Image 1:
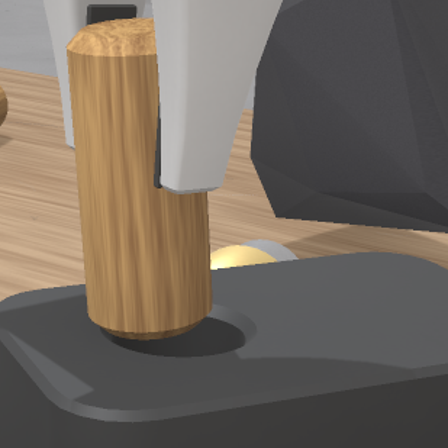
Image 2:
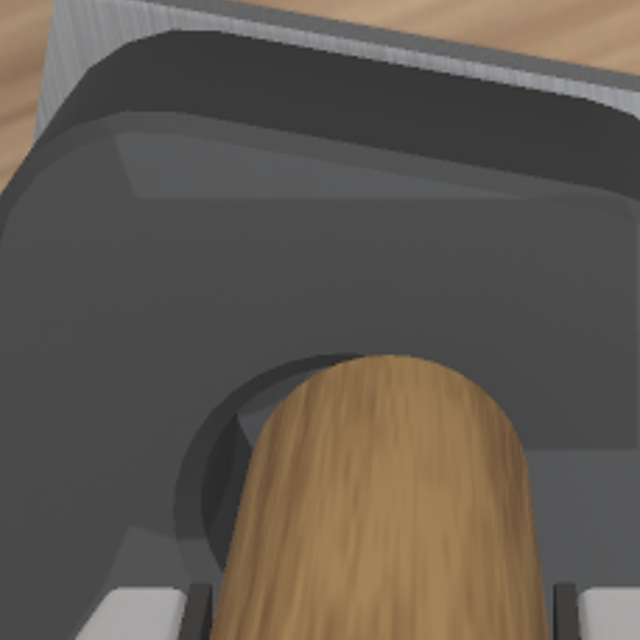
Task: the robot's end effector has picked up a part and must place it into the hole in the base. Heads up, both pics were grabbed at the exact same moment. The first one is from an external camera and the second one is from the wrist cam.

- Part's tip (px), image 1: (151, 320)
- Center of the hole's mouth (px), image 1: (178, 327)
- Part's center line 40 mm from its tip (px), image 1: (134, 56)
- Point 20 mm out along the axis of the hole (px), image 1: (182, 198)
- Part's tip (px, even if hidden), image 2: (388, 479)
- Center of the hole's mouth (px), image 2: (347, 516)
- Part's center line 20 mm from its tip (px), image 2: (382, 616)
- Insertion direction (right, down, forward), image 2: [0.00, -0.22, 0.98]
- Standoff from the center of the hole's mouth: 0.8 mm
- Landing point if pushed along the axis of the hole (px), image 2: (389, 474)
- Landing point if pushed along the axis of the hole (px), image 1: (151, 325)

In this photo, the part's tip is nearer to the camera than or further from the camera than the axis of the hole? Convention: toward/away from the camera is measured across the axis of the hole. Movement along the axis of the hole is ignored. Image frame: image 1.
Further

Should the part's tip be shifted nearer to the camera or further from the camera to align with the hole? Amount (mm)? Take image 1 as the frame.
Nearer, 0.6 mm

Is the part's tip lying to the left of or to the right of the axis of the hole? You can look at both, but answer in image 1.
Left

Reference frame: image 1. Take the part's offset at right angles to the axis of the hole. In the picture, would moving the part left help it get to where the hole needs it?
No

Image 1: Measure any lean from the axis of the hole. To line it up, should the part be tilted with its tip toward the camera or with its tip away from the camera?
Tilt it 2° with its tip toward the camera.

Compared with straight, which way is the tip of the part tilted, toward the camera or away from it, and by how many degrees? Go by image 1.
Away from the camera, 2°

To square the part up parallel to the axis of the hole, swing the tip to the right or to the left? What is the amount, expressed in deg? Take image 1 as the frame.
Left, 5 degrees

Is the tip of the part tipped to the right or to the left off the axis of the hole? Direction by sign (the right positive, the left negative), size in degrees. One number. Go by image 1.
5

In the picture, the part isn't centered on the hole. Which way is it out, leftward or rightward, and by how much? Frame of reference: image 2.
Rightward, 2.5 mm

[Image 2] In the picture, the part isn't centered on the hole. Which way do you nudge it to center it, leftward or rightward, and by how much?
Leftward, 2.5 mm
